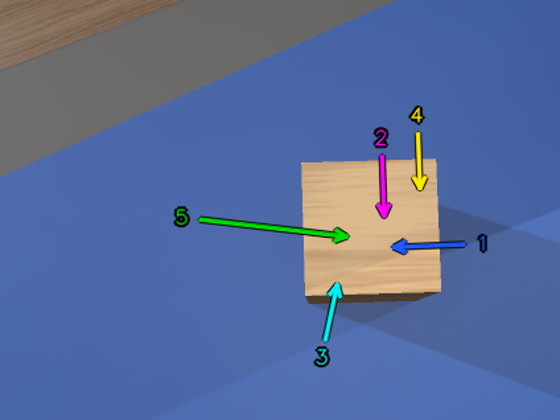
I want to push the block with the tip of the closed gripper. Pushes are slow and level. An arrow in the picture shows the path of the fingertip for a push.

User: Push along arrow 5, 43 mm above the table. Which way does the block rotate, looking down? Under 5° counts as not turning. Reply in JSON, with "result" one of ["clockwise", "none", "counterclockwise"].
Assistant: {"result": "none"}
